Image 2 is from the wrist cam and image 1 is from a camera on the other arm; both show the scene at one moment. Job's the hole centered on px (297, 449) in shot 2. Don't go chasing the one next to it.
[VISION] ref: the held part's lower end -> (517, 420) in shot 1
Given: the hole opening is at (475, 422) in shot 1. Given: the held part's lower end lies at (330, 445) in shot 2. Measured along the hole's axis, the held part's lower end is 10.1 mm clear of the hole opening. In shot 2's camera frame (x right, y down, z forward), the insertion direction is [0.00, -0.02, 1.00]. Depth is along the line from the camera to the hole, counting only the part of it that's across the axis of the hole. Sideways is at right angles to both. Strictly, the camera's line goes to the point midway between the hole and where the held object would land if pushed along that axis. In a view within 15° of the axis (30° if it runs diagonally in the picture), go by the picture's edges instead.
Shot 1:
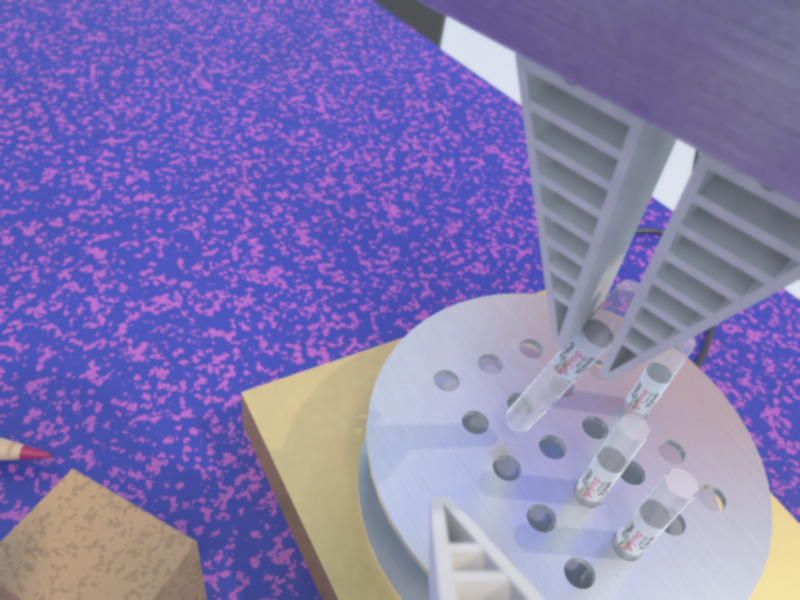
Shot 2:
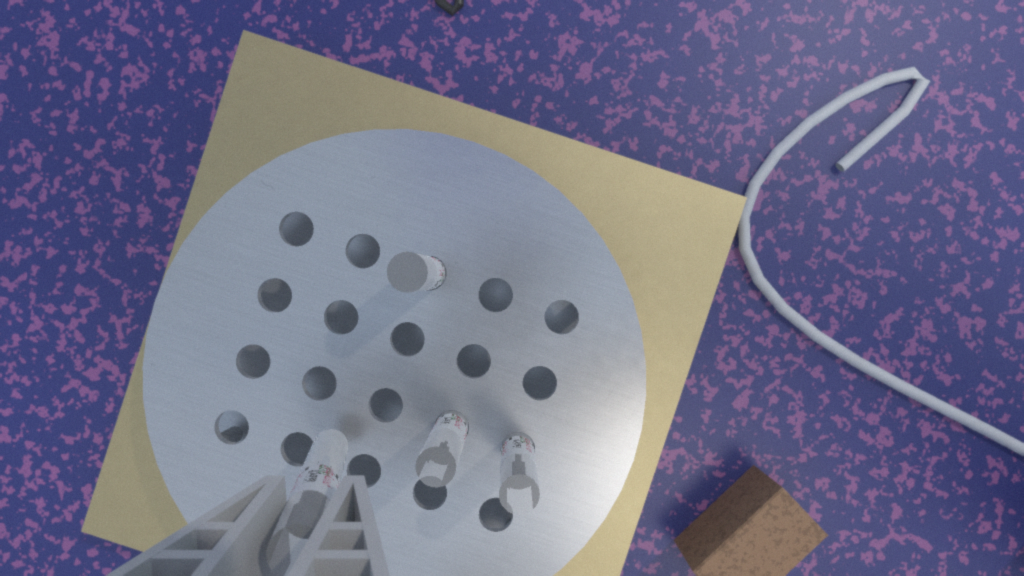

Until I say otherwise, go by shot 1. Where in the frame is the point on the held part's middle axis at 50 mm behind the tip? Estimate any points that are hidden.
(596, 335)

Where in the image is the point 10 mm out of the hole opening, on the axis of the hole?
(482, 404)

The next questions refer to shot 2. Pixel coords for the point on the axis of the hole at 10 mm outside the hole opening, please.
(285, 459)

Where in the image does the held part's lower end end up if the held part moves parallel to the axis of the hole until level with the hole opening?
(340, 435)

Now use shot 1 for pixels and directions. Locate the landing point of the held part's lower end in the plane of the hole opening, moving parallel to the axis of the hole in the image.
(509, 438)

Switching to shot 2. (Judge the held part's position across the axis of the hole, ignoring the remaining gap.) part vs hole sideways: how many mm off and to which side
11 mm, right

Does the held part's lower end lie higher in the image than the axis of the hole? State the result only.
Yes

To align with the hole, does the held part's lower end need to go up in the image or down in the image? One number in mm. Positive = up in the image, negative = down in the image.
-4

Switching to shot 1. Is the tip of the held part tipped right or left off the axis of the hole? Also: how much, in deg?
Left, 10°

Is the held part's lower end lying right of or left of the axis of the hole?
Right
